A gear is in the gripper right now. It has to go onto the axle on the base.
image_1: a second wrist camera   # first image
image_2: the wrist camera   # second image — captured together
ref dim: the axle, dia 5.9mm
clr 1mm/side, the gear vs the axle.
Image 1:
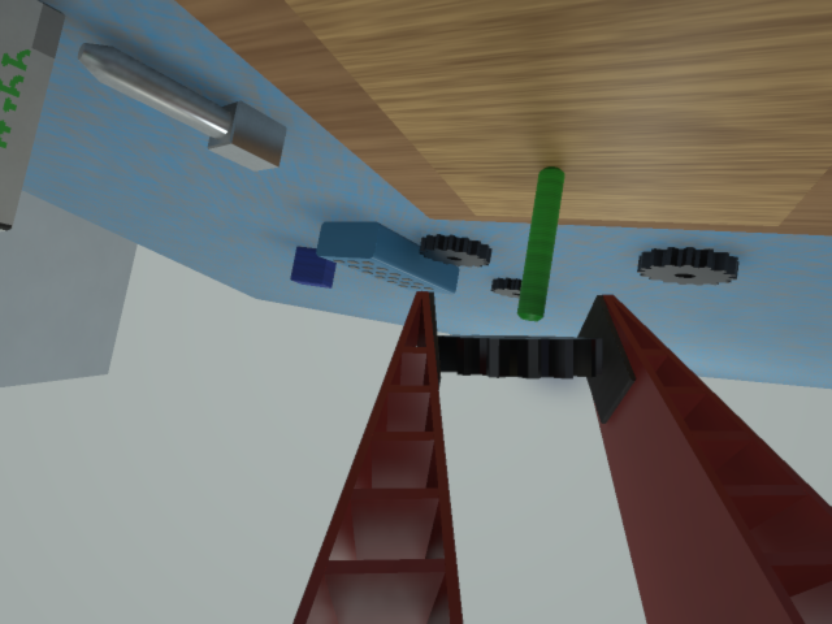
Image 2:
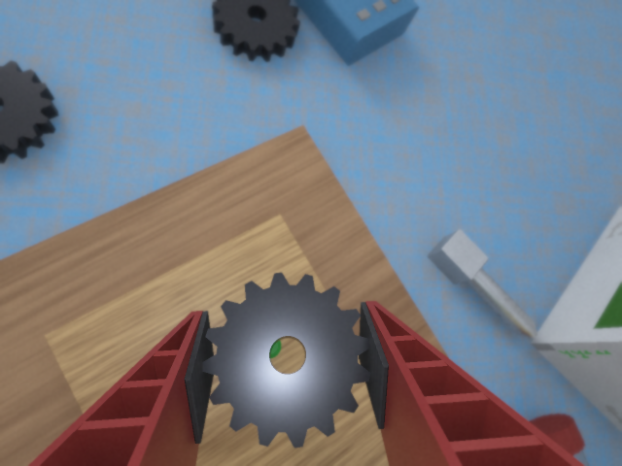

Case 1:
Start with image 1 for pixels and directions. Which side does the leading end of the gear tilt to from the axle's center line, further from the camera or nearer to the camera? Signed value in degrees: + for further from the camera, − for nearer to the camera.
-5
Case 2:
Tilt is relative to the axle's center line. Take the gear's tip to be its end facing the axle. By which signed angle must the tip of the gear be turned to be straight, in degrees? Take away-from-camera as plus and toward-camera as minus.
+5°
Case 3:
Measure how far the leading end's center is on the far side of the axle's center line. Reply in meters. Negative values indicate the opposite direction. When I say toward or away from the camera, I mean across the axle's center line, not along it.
-0.0033
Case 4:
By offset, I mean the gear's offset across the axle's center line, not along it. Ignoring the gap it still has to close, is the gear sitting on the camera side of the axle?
Yes
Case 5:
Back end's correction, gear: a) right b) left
b
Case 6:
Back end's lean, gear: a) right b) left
a
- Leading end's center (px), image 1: (514, 336)
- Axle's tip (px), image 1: (529, 319)
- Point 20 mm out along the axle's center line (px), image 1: (515, 409)
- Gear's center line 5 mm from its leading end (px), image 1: (514, 359)
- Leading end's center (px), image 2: (287, 355)
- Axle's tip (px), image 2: (269, 345)
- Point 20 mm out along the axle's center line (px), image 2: (282, 344)
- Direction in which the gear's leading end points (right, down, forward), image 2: [-0.05, 0.31, 0.95]
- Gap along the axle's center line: 0.0045 m
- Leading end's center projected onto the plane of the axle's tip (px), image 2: (284, 355)
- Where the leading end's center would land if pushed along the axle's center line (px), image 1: (517, 316)
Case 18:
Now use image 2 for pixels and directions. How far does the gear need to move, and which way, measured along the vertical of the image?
2.2 mm toward the top
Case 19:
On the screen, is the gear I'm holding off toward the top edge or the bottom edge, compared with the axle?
bottom
